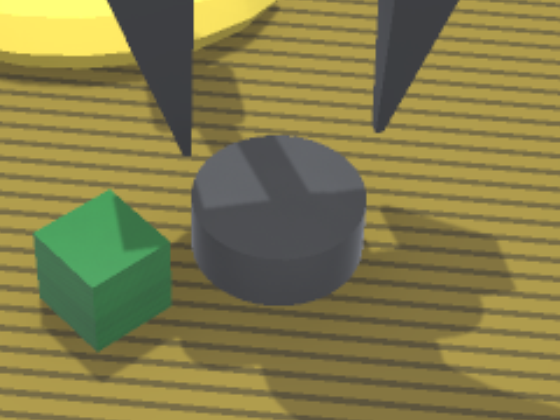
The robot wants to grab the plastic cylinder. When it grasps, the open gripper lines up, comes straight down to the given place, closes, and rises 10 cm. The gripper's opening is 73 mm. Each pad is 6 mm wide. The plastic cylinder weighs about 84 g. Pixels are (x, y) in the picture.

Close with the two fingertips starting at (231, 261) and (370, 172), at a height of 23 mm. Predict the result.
It's held firmly, and lifts cleanly.
